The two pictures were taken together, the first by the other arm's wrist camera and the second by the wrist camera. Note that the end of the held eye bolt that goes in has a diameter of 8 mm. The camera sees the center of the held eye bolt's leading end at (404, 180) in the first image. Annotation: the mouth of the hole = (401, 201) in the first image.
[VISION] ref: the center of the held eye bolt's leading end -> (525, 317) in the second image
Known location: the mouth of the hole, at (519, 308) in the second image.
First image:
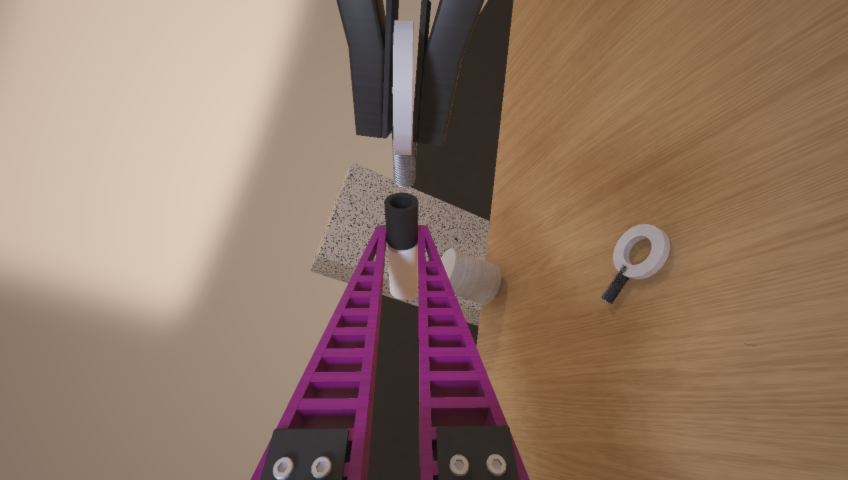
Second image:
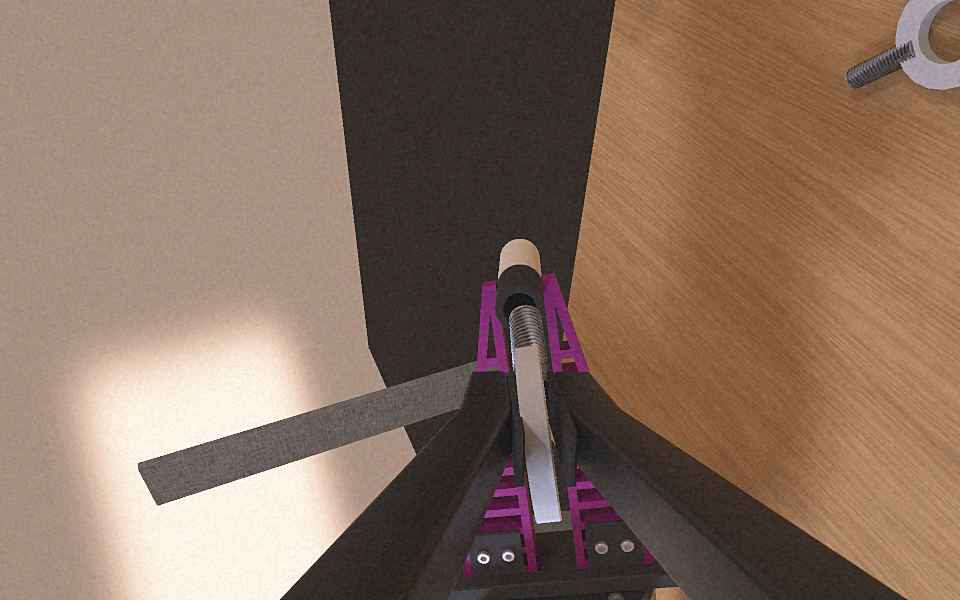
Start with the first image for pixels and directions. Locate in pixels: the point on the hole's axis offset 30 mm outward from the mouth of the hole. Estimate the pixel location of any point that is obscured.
(398, 124)
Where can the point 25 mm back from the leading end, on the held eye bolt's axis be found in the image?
(404, 125)
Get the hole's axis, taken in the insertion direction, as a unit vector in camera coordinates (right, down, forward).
[-0.02, 0.77, 0.64]
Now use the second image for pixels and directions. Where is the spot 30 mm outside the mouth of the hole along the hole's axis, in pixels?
(520, 357)
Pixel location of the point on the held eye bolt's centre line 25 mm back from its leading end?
(533, 390)
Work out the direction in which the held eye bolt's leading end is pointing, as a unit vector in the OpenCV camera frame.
[-0.02, -0.61, 0.79]
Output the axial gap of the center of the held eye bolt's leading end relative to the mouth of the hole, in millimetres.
9
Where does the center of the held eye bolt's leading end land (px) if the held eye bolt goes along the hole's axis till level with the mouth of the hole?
(524, 304)
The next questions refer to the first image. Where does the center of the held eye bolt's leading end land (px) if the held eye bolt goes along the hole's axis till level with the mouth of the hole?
(404, 200)
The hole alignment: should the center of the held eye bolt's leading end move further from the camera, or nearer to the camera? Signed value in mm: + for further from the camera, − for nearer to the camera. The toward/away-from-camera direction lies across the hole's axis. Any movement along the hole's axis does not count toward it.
-1
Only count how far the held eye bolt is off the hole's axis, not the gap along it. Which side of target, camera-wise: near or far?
Far.
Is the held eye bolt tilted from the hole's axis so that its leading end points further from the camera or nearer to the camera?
further
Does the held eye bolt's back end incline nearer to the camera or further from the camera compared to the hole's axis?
nearer
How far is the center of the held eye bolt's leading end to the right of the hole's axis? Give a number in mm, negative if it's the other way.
1
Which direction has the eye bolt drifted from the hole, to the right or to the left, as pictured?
It has drifted to the right.
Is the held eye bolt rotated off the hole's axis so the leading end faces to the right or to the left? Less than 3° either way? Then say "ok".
ok
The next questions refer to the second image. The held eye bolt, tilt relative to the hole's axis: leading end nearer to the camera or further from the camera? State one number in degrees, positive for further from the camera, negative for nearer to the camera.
-18
